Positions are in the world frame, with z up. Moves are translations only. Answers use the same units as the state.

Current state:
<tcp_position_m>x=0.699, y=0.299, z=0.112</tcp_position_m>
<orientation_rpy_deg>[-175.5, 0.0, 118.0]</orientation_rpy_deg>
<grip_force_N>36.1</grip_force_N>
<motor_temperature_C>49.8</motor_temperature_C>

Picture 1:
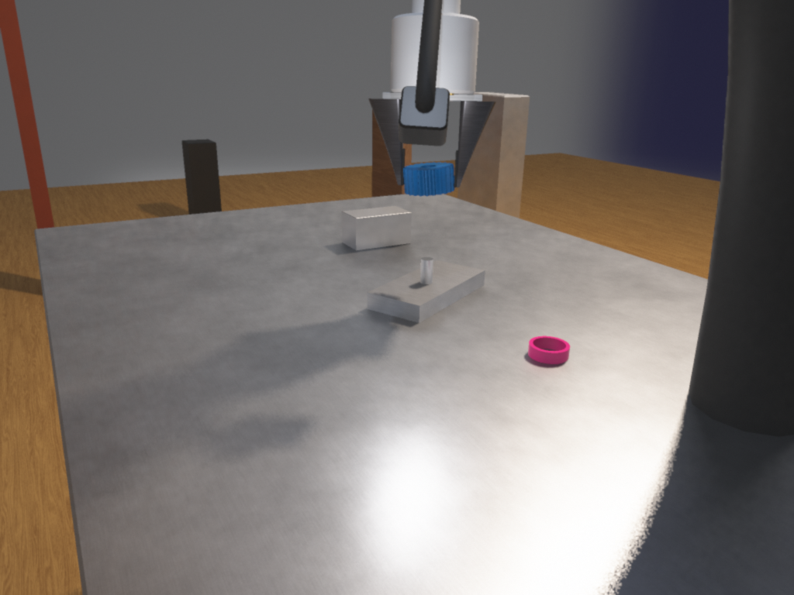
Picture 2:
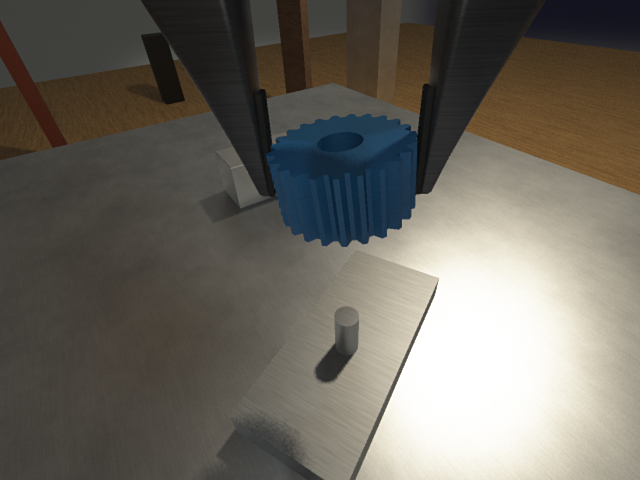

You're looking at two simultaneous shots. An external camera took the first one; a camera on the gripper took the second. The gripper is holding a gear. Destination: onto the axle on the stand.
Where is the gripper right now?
x=0.699, y=0.299, z=0.112

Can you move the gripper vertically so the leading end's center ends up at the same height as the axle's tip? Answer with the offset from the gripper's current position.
x=0.000, y=0.000, z=-0.067

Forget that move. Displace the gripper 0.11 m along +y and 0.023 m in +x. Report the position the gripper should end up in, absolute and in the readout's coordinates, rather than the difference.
x=0.722, y=0.409, z=0.112
